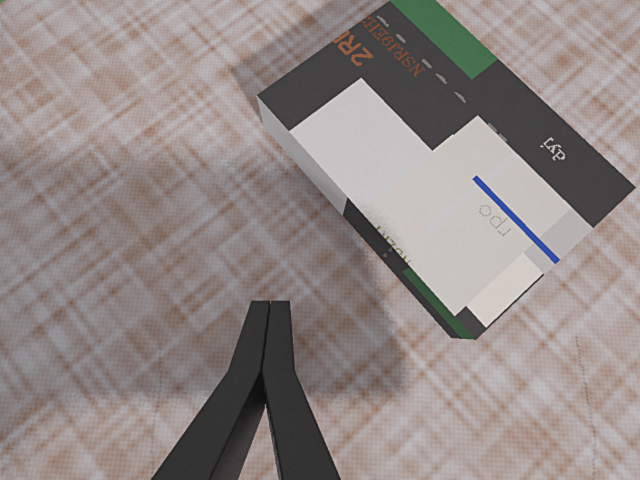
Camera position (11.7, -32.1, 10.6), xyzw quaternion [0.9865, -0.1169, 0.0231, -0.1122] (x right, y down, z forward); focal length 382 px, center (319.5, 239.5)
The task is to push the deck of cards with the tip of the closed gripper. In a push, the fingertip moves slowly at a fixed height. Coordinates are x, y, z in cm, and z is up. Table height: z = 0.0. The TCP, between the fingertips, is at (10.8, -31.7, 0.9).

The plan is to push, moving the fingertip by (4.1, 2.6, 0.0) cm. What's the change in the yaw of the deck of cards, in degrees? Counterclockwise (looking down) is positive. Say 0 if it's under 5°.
0
